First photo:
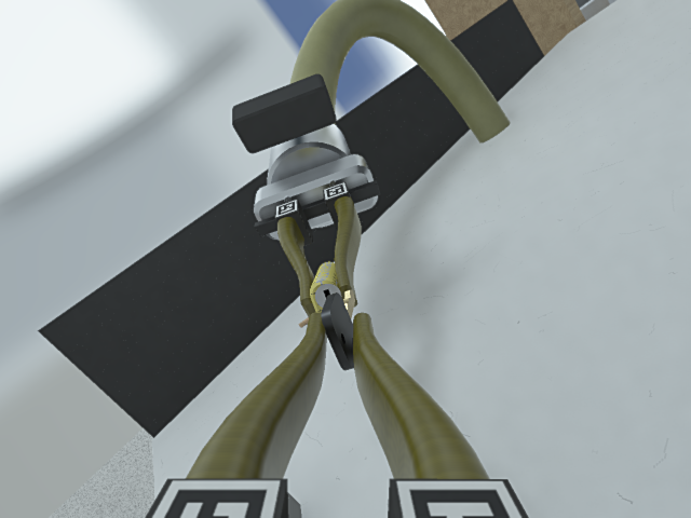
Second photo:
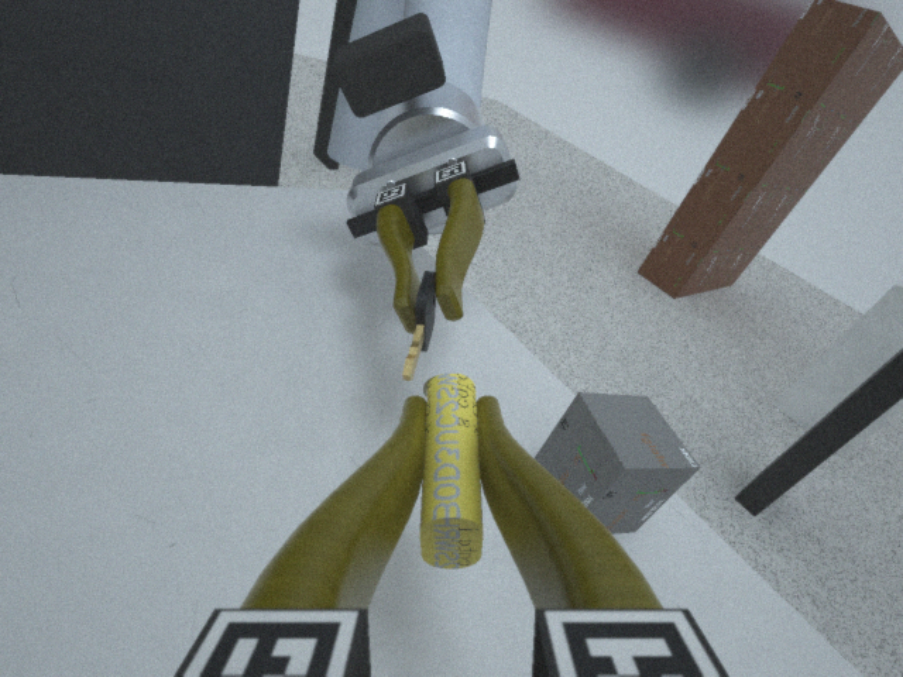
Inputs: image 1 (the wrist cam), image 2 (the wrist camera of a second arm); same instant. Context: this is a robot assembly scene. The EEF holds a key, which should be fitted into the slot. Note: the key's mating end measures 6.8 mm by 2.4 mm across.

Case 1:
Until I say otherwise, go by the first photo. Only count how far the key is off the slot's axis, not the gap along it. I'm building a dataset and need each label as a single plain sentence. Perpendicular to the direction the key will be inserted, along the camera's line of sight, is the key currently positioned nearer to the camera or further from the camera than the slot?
It is positioned nearer to the camera.
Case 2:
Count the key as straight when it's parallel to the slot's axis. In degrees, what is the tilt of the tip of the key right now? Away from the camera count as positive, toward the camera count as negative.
-7°
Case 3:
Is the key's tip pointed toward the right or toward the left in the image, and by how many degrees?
Toward the right, 4°
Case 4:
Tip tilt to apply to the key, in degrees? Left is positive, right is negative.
+4°
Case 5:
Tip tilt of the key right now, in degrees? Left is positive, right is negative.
-4°
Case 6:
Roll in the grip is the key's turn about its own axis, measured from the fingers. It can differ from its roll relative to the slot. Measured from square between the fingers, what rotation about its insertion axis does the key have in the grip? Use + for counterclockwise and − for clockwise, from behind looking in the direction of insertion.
22°
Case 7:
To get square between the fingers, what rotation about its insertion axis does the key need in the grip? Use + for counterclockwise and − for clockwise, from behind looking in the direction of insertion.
-22°
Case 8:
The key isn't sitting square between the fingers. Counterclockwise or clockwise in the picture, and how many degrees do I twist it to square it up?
Clockwise, 22°
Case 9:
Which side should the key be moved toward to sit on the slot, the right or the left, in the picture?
left
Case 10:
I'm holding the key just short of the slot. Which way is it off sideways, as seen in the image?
Right.
